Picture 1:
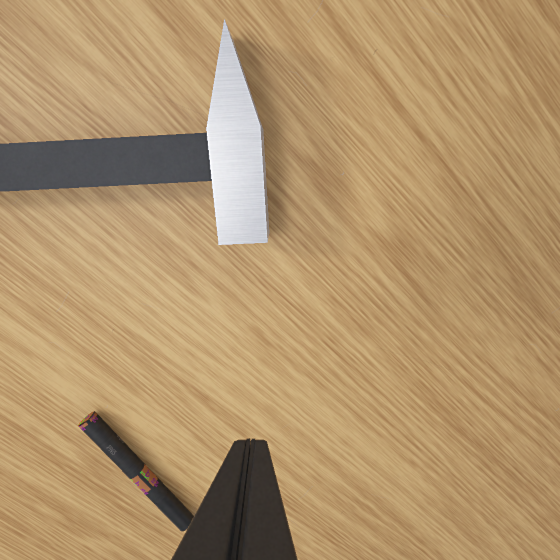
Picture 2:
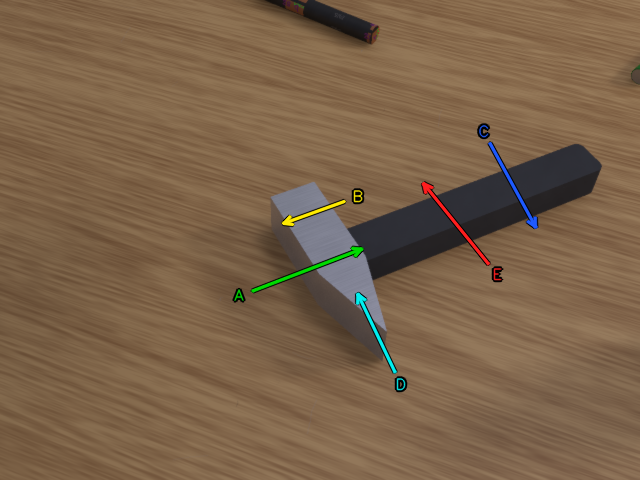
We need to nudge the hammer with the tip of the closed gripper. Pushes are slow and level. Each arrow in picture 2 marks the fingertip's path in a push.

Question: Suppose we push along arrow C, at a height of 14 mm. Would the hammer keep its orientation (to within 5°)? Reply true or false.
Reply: false
